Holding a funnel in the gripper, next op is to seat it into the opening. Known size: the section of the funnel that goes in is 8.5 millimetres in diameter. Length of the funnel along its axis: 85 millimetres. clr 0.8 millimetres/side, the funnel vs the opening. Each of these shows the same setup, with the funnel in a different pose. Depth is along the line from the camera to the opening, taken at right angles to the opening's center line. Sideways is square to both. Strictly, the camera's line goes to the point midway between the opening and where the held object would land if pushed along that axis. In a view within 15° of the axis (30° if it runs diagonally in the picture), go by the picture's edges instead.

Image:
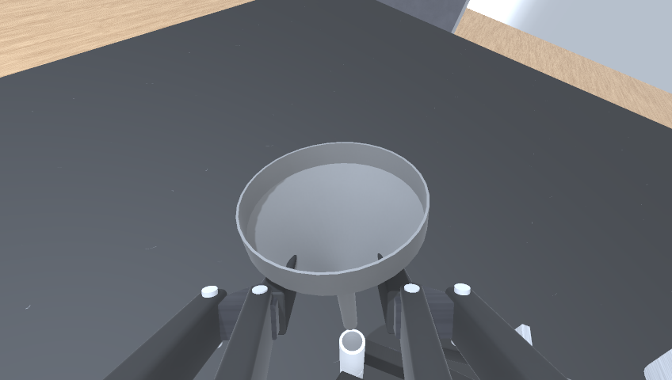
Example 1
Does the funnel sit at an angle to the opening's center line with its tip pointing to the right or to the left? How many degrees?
5 degrees right

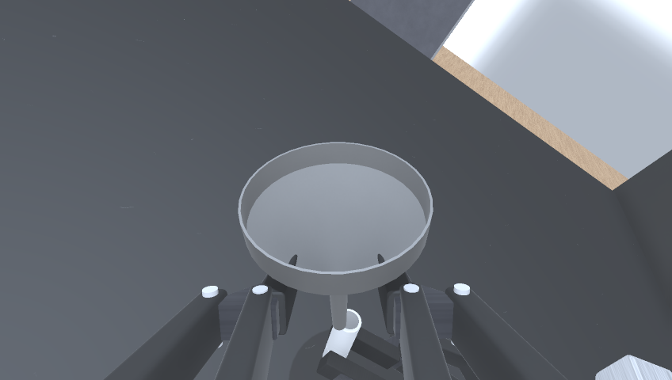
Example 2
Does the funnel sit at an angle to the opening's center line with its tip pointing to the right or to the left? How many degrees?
11 degrees right

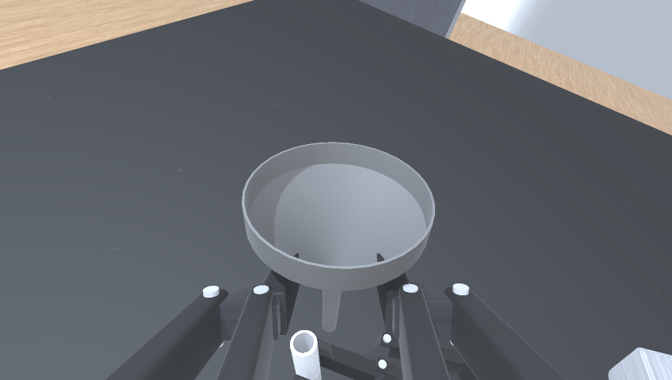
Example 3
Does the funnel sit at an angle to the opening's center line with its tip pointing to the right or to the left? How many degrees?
4 degrees left
